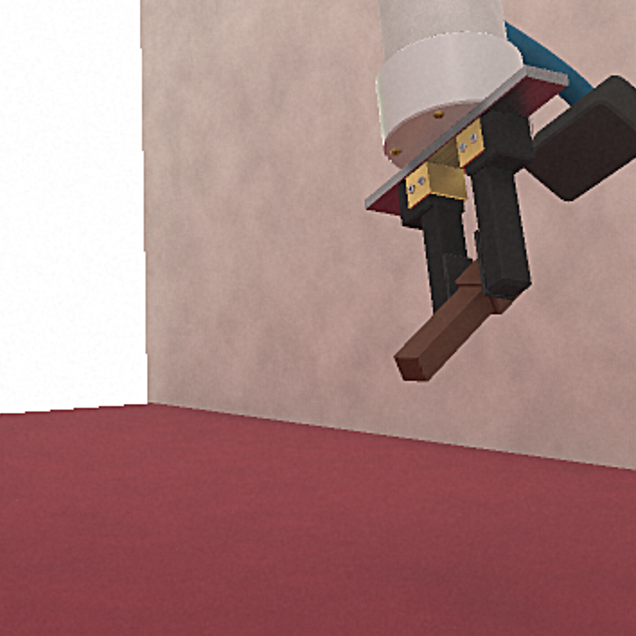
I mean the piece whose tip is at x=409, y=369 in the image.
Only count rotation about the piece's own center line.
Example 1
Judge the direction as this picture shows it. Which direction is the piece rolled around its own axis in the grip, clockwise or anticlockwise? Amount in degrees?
28° clockwise

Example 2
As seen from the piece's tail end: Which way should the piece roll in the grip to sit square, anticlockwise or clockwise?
clockwise

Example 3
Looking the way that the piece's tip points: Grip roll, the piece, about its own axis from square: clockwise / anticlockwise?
anticlockwise

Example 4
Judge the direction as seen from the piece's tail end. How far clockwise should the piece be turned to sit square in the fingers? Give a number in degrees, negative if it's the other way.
28
